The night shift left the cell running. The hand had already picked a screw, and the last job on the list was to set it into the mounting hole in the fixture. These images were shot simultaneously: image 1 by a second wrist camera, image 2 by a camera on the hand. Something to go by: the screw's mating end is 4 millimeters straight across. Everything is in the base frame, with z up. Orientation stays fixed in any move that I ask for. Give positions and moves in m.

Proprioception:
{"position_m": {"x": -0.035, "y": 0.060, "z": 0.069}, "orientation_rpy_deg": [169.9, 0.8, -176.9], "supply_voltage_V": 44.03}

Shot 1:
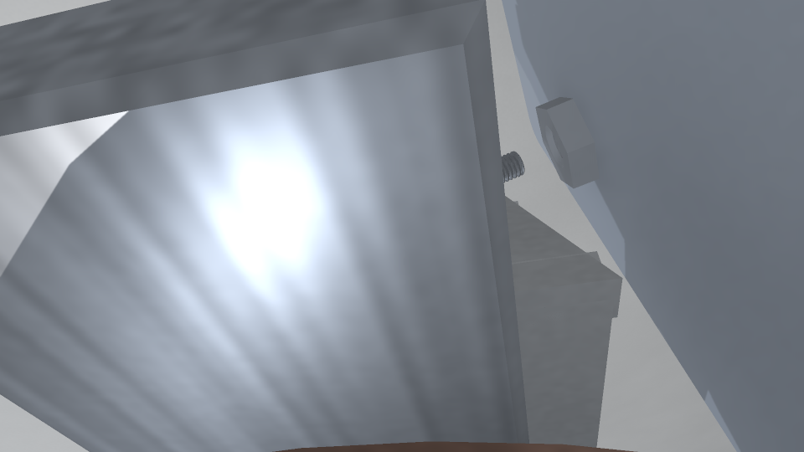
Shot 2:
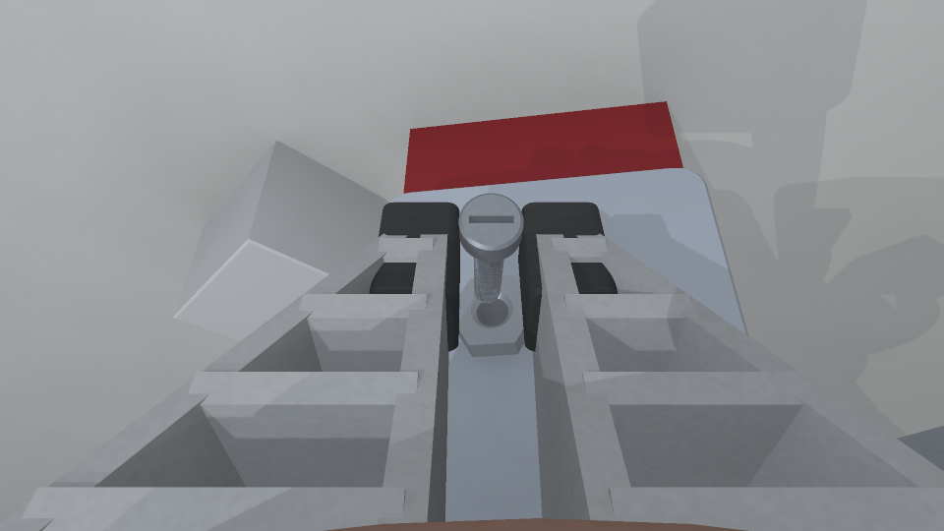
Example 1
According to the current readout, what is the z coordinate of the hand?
0.069 m
